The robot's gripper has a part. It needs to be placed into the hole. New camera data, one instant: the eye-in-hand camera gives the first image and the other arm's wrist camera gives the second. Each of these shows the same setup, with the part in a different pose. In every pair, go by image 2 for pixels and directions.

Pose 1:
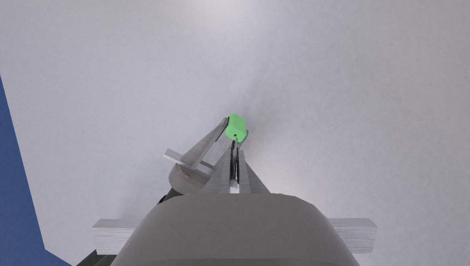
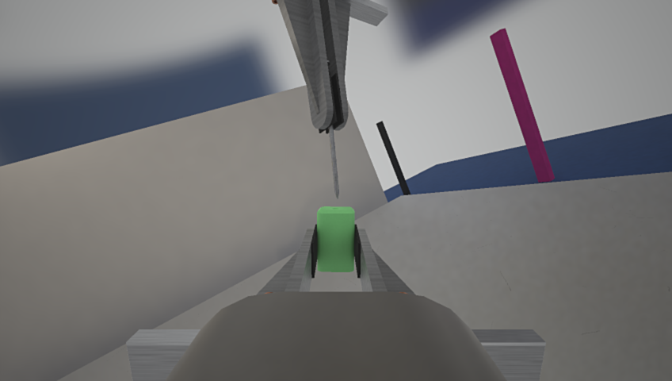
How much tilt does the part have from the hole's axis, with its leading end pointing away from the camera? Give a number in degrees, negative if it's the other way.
-4
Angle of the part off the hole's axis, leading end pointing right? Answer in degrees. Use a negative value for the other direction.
6
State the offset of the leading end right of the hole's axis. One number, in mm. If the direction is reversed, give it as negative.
0.9
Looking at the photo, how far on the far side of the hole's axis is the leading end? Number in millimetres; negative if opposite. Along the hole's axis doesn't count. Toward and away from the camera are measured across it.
1.5

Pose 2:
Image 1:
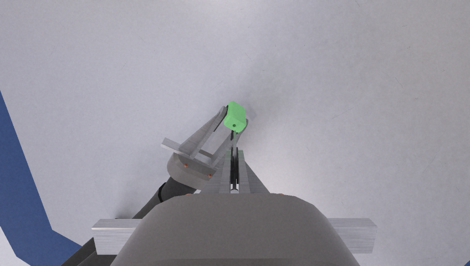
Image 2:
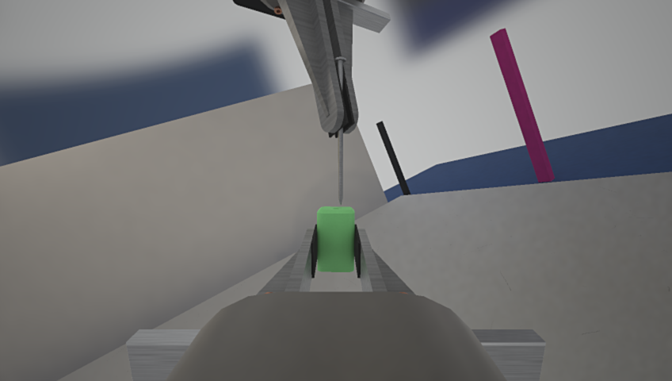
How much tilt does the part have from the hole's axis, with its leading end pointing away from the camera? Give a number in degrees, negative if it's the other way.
0
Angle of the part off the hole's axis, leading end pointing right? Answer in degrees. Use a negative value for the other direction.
1
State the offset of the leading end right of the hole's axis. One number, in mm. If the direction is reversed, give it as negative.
2.7
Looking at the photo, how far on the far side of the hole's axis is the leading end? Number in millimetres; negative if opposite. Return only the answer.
-2.9

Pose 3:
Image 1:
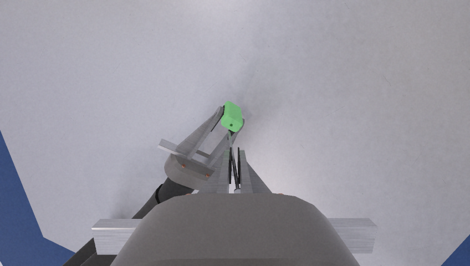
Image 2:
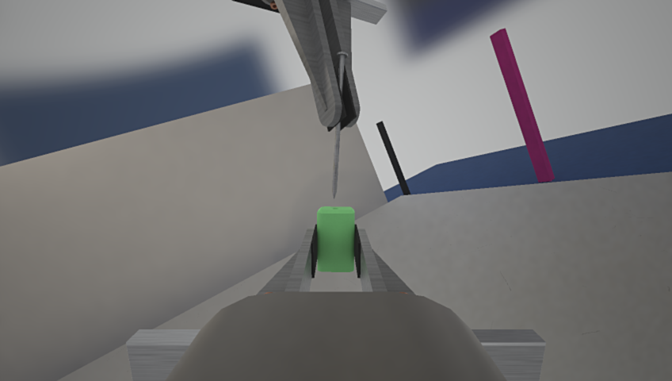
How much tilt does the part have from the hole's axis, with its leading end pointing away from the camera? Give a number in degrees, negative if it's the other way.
-2
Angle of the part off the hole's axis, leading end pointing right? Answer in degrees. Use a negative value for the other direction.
-3
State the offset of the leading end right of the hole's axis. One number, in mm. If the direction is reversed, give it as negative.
-1.1
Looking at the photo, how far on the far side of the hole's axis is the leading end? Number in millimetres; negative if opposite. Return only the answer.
-3.7

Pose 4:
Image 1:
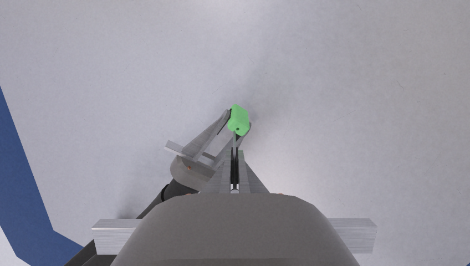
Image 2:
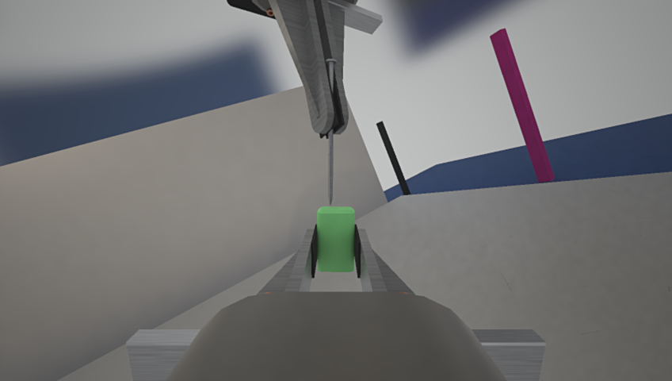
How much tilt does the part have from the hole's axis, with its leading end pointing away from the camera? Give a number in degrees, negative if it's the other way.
0
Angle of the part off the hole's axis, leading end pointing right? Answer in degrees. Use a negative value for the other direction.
0
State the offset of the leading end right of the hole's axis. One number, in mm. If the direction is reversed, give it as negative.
-3.1
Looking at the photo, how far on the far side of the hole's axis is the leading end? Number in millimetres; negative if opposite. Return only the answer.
-1.9

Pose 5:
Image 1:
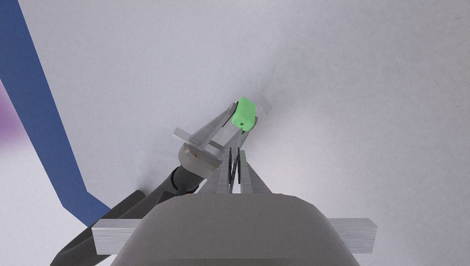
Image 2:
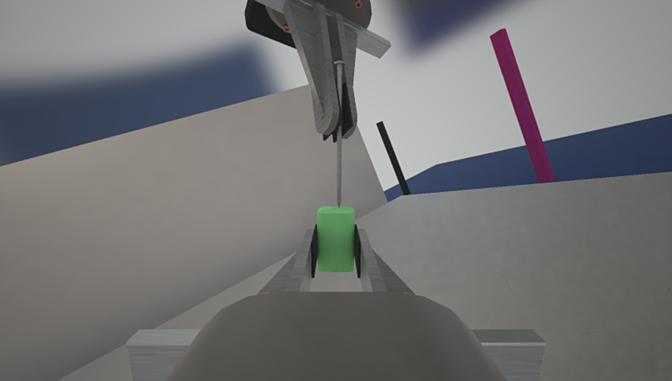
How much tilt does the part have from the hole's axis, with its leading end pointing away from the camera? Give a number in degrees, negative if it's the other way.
0
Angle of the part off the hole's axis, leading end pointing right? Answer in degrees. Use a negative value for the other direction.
0
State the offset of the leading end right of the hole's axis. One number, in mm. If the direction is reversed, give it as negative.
1.7
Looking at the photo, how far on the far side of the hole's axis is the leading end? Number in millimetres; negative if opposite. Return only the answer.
-2.4
